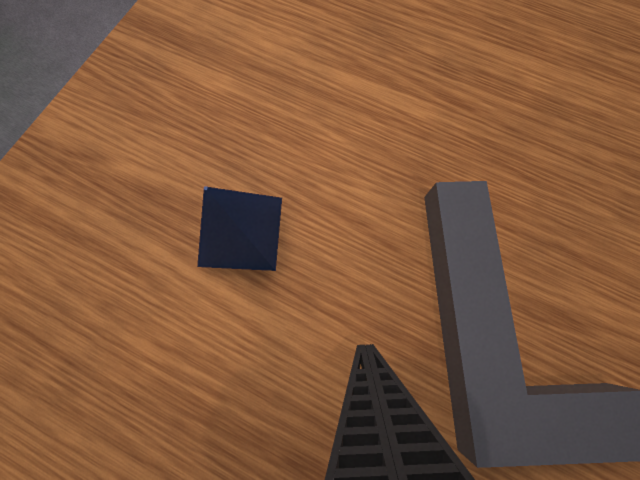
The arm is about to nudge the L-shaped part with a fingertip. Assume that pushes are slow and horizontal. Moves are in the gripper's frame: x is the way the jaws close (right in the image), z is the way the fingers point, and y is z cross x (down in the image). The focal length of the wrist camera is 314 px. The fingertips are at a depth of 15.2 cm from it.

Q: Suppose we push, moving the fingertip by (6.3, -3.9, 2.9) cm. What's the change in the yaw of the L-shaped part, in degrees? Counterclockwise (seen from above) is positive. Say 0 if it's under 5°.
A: -18

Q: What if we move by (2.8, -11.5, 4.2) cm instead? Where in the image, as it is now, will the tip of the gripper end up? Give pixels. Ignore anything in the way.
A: (413, 93)

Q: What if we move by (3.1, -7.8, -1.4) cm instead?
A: (461, 197)

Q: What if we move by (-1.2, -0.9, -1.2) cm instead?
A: (341, 353)

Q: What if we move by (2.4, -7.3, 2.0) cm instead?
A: (413, 191)

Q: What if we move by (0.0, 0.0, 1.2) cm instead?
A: (361, 333)
